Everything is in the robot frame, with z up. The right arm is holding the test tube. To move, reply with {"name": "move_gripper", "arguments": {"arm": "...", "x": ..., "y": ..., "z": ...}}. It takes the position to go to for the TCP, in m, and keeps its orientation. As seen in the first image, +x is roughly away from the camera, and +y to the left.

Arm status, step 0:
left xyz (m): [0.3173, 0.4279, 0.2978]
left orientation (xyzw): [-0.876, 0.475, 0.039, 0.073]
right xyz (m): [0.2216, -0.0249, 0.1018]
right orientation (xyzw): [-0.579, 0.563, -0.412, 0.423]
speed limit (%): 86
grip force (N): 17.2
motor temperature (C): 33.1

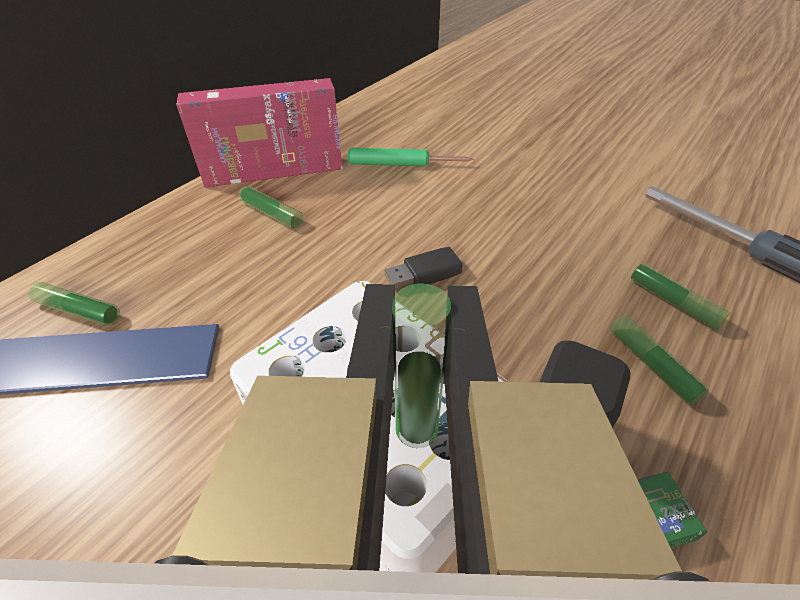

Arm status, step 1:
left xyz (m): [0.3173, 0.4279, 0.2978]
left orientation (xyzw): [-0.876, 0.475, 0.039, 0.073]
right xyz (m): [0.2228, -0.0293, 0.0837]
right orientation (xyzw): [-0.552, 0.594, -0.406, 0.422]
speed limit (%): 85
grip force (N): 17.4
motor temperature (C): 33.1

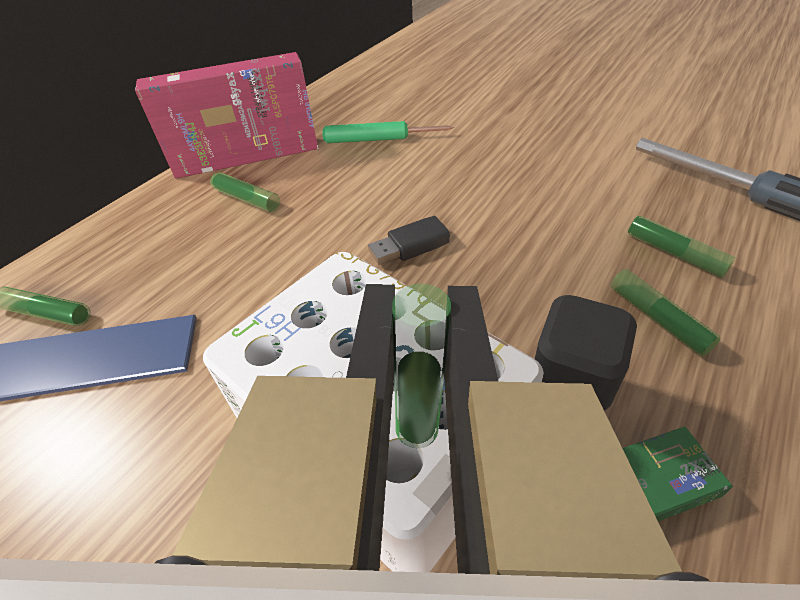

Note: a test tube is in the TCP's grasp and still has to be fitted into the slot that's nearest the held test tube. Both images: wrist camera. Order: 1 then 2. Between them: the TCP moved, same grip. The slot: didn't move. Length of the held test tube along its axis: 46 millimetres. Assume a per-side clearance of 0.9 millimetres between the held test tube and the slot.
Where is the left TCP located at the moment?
[0.3173, 0.4279, 0.2978]

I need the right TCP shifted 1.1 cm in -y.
{"name": "move_gripper", "arguments": {"arm": "right", "x": 0.2228, "y": -0.0403, "z": 0.0837}}
